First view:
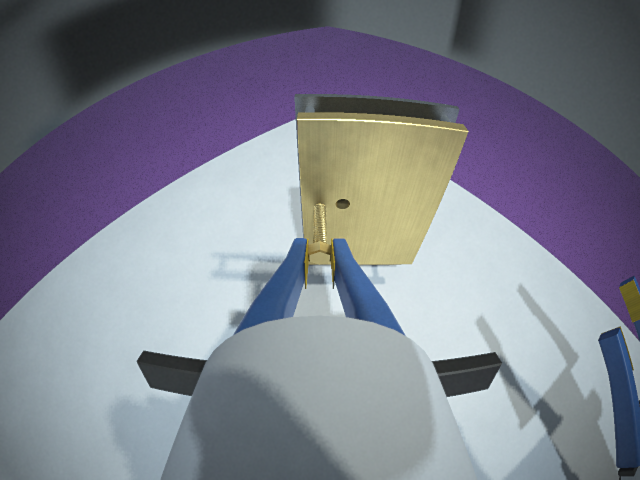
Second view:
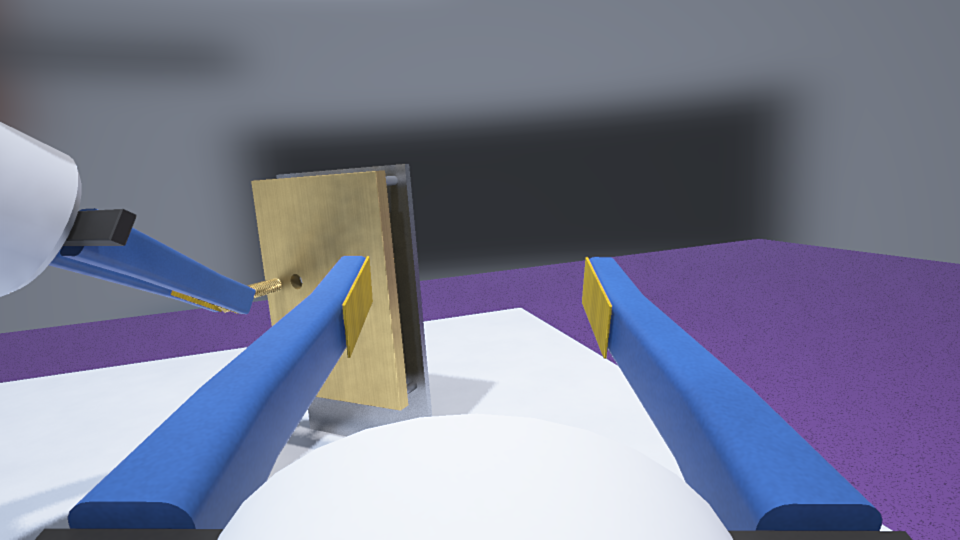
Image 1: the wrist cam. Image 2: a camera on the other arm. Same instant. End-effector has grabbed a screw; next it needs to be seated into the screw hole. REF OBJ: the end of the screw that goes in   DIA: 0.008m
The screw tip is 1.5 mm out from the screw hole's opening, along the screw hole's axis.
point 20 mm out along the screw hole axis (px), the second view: [269, 289]
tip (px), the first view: [320, 207]
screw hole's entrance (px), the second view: [296, 281]
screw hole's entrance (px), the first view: [342, 204]
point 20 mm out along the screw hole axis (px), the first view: [344, 228]
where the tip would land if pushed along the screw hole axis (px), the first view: [320, 206]
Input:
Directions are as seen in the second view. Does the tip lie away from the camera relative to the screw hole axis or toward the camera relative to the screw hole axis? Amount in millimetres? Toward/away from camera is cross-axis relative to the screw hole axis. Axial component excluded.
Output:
away, 14.2 mm
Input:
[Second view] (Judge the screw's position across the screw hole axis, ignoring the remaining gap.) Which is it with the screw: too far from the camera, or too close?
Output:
Too far from the camera, 14.2 mm.
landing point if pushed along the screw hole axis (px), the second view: [279, 284]
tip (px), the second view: [277, 284]
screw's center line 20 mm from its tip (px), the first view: [319, 232]
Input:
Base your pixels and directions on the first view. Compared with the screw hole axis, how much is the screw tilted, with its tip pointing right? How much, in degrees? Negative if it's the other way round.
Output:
0
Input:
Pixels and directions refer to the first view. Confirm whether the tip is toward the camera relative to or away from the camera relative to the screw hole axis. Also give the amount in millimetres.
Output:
away, 1.0 mm
